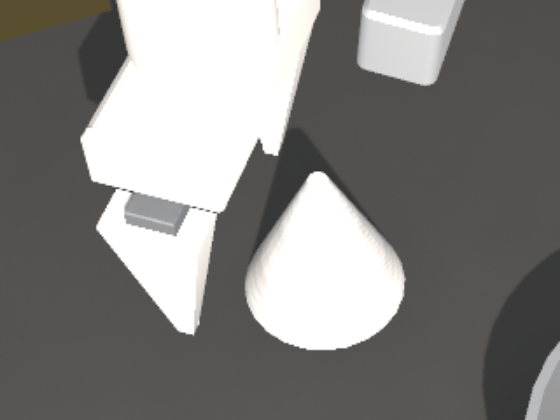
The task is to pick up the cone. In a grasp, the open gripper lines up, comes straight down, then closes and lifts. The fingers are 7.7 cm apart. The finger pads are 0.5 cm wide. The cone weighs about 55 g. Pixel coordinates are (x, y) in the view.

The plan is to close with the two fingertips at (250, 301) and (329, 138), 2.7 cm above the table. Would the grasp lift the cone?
No
